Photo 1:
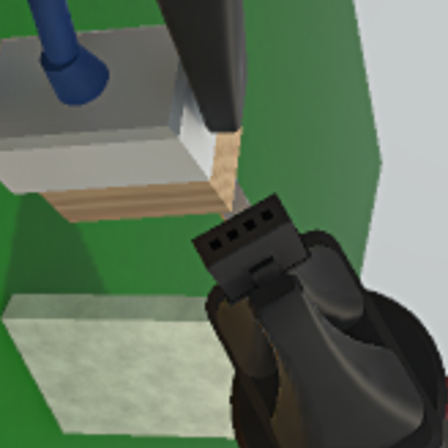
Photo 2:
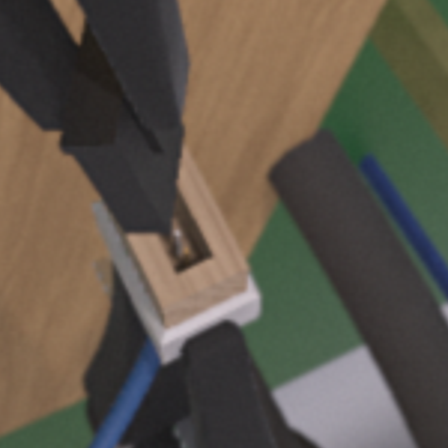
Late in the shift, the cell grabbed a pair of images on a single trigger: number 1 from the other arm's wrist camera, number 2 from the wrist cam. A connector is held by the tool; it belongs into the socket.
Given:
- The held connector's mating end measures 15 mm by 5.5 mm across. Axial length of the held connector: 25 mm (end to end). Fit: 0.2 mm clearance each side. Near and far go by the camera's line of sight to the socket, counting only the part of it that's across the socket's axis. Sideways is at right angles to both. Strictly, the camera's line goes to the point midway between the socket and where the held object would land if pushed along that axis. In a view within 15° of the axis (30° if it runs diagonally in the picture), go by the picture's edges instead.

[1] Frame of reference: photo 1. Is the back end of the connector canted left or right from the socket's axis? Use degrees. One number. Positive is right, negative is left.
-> -1
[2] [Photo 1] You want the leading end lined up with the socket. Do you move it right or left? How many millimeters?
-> Left, 4.4 mm
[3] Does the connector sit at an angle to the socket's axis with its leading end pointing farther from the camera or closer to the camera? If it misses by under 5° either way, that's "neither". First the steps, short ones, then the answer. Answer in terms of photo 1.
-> Leading end at [241, 229]
20 mm back along its center line: [260, 261]
If it were straight, that would be at [277, 277]
The difference has a component of 22.4 px farther from the camera
At about 5.08 px/mm, that's 22.4 / 5.08 = 4.4 mm
Its back end leans asin(4.4 / 20) = 13° that way, so its leading end points closer to the camera
Answer: Closer
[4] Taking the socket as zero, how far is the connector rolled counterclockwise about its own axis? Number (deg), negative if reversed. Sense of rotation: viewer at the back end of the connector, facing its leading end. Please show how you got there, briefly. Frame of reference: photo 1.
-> Across its leading end, its midline runs from [198, 254] to [283, 205]
Matched to the socket, that would run from [193, 230] to [289, 229]
So it's rolled about 31° clockwise
Answer: -31
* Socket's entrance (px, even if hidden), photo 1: [157, 172]
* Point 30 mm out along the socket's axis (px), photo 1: [227, 258]
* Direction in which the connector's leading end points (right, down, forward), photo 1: [0.02, -0.40, -0.91]
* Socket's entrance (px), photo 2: [172, 221]
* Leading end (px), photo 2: [157, 181]
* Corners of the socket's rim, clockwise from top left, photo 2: [131, 186], [169, 169], [214, 256], [176, 274]
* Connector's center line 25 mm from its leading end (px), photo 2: [99, 79]
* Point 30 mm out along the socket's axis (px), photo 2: [165, 136]
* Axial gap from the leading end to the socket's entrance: 25.6 mm
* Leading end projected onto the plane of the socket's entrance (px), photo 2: [165, 249]
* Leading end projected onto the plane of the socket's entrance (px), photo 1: [183, 153]
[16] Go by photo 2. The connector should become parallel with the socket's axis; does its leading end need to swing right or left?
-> Left
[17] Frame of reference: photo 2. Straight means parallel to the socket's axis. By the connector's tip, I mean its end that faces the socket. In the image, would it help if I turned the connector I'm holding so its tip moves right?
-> No
